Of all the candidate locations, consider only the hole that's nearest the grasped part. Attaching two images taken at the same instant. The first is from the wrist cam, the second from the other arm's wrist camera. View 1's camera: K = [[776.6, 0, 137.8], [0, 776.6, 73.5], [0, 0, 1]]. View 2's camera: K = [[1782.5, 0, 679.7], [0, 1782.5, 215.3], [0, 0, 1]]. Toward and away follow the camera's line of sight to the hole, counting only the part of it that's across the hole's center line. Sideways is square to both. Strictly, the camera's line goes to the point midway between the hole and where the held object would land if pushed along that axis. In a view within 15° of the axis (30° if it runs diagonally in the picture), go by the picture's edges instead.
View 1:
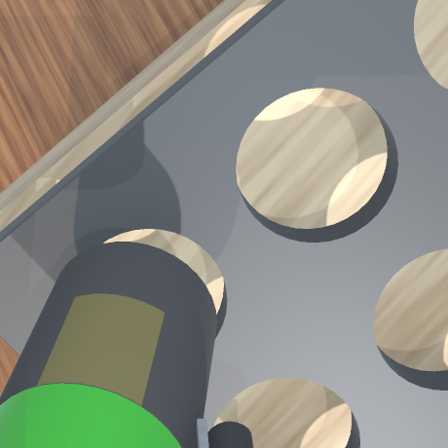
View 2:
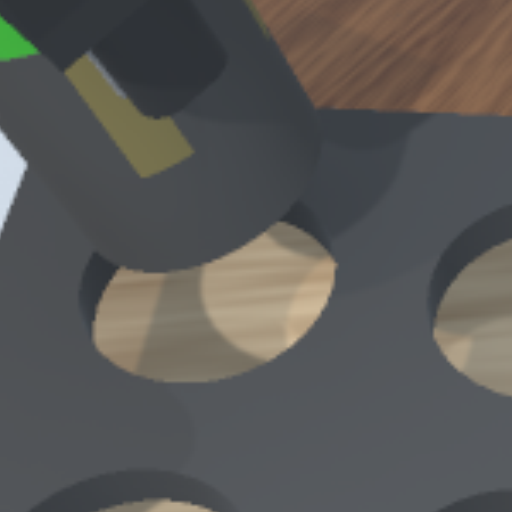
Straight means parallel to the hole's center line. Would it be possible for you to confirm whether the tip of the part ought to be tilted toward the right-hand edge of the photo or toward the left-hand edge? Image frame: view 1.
It ought to be tilted toward the left-hand edge.
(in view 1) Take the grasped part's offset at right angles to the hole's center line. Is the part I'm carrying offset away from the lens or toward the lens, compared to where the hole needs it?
It's offset toward the lens.
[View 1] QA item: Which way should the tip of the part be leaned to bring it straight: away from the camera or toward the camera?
The tip should be leaned 9° away from the camera.
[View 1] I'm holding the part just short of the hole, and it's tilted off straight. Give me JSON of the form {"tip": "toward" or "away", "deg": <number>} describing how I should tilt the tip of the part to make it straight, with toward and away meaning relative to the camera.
{"tip": "away", "deg": 9}
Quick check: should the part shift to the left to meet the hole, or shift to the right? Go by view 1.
It should shift to the right.
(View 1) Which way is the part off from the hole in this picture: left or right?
left
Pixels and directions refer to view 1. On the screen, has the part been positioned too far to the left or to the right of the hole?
It has been positioned too far to the left.
